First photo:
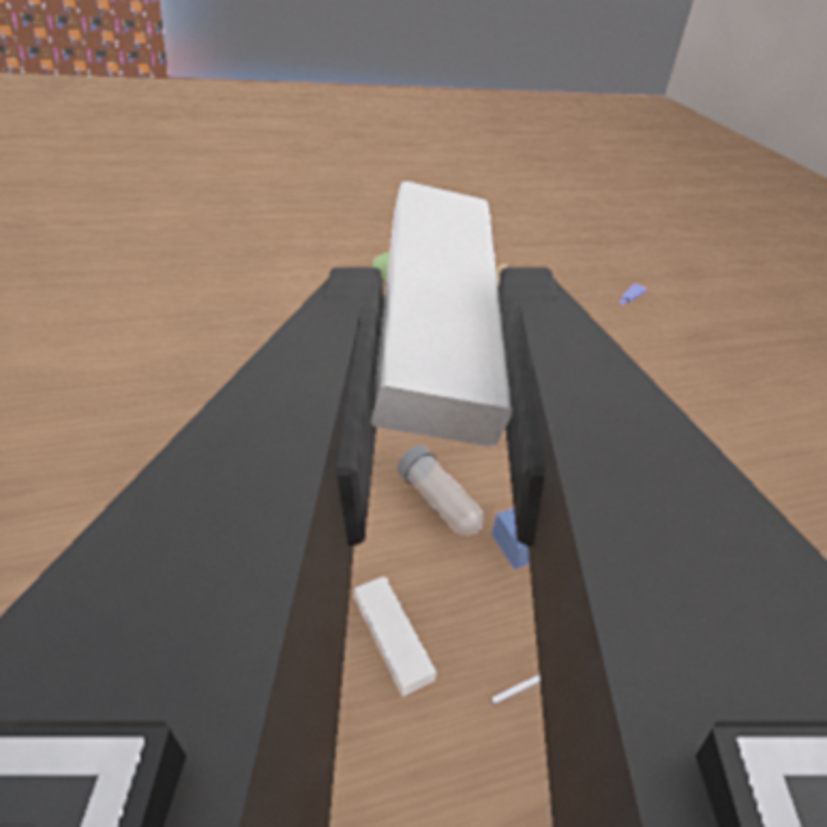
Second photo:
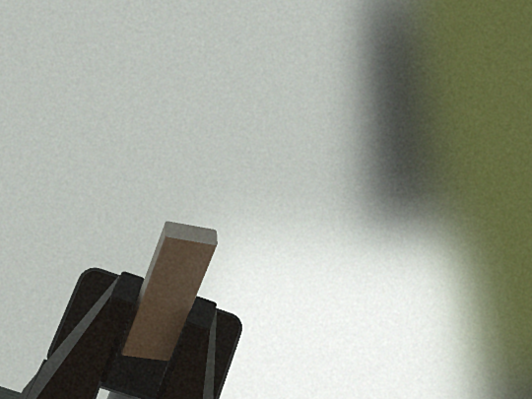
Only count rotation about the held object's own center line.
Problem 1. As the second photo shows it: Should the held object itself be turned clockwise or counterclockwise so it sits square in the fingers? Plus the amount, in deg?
Clockwise, 15°
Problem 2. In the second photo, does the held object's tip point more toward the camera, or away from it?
Toward
